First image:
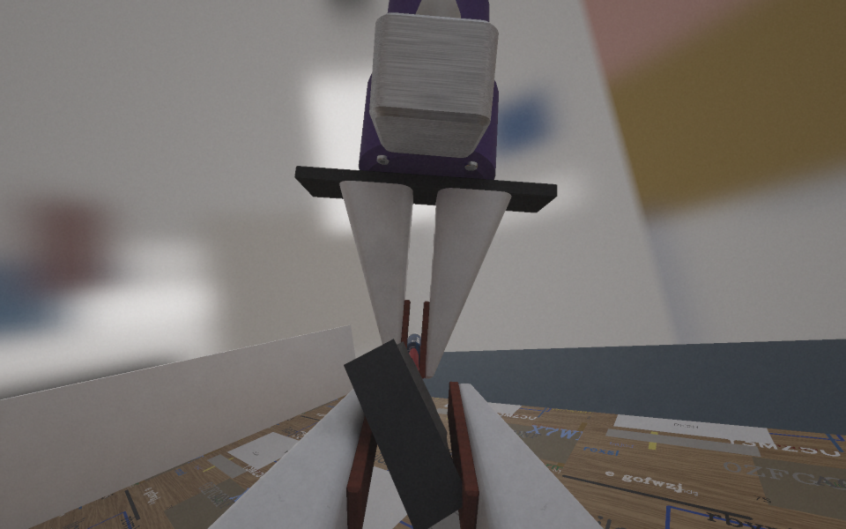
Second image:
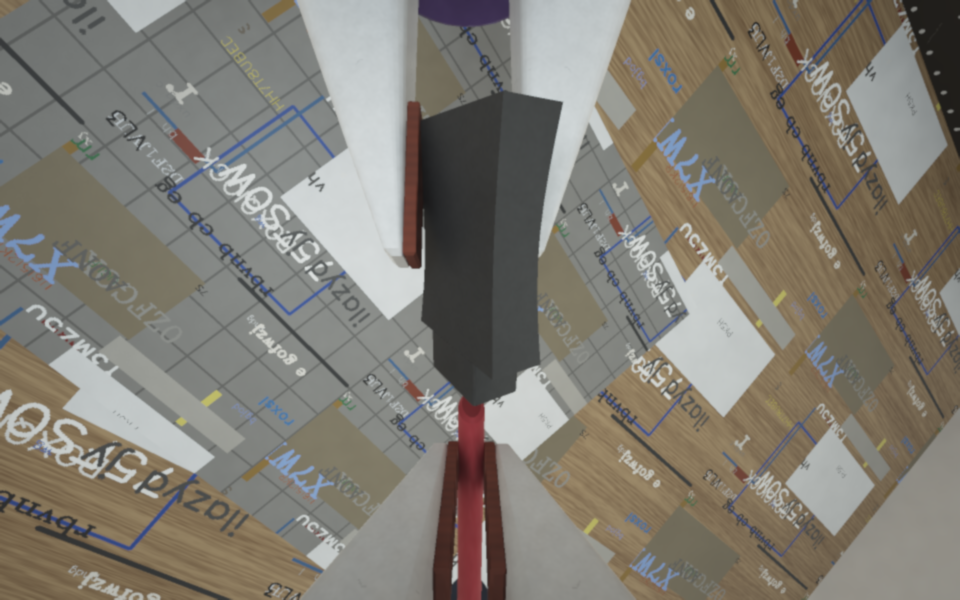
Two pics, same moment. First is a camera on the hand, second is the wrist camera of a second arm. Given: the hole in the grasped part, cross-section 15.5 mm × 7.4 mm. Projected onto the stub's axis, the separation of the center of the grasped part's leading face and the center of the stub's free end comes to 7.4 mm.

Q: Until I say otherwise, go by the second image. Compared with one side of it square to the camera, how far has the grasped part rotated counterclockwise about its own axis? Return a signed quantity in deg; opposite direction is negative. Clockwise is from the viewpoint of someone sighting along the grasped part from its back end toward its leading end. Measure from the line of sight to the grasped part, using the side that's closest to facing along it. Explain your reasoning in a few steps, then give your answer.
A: Across its leading end, its midline runs from [450, 384] to [492, 371]
Square to the camera, that would run from [447, 377] to [496, 378]
So it's rolled about 31° counterclockwise
So: 31

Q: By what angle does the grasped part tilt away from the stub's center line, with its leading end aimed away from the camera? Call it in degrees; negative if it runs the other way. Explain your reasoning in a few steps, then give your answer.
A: If it were straight, the grasped part would be seen about 66° from end-on
It's seen about 59° from end-on
Its back end leans 66 - 59 = 7° toward the camera, so its leading end points away from the camera
So: 7

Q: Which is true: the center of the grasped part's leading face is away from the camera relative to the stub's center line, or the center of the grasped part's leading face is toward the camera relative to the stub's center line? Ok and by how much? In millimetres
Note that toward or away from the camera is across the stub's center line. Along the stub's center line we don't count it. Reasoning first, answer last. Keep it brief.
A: The second image: leading end at [472, 378], stub at [471, 403]
The first image: leading end at [410, 389], stub at [410, 390]
Let g be the gap along the axis, d the offset away from the second image's camera, and s the offset to the right in the second image
s ≈ 0.1 mm
In the second image it looks 5.5 mm out along the axis: 0.88 g + 0.47 d = 5.5
In the first image it looks -0.3 mm out along the axis: 0.26 g + 0.97 d + 0.02 s = -0.3
Solving: g = 7.5 mm, d = -2.3 mm
So: toward, 2.3 mm

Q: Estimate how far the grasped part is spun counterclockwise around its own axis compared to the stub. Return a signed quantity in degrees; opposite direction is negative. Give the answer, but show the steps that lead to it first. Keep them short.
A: Across its leading end, its midline runs from [450, 384] to [492, 371]
Matched to the stub, that would run from [447, 378] to [496, 377]
So it's rolled about 29° counterclockwise
So: 29

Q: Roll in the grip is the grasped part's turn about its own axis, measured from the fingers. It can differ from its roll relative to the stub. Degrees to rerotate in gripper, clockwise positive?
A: +29°

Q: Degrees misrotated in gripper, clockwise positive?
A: -29°
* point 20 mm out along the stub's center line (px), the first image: [408, 408]
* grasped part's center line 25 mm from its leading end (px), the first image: [408, 402]
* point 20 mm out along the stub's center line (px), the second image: [472, 321]
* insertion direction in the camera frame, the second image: [-0.01, 0.98, 0.19]
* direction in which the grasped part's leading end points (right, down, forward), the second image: [-0.02, 0.95, 0.32]
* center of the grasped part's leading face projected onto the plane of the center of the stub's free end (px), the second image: [471, 408]
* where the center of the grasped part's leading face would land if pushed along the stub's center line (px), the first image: [410, 383]

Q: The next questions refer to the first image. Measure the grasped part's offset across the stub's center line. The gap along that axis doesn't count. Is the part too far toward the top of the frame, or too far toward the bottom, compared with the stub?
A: Too far toward the top

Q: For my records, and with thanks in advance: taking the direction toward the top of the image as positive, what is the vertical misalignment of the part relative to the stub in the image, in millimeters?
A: +2.3 mm
